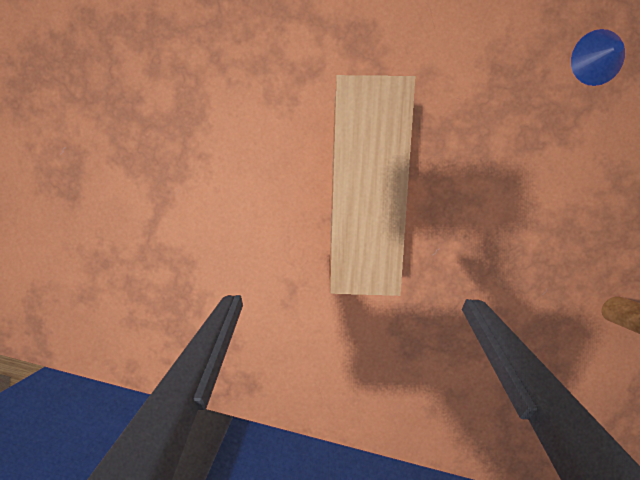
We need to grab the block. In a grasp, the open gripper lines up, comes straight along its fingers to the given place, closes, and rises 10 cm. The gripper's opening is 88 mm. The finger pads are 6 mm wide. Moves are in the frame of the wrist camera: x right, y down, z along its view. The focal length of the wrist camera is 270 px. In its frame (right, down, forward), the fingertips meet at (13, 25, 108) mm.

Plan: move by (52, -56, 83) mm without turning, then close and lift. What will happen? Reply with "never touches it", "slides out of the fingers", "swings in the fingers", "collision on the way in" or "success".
collision on the way in

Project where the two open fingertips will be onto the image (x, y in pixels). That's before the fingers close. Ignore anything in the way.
(349, 195) and (475, 196)

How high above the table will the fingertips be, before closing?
36 mm

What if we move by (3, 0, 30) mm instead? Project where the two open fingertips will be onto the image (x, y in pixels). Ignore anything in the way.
(265, 286) and (438, 289)

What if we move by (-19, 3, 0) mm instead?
(195, 306) and (415, 311)

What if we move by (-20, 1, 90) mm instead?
(249, 274) and (369, 276)

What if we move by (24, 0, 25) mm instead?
(304, 288) and (484, 291)
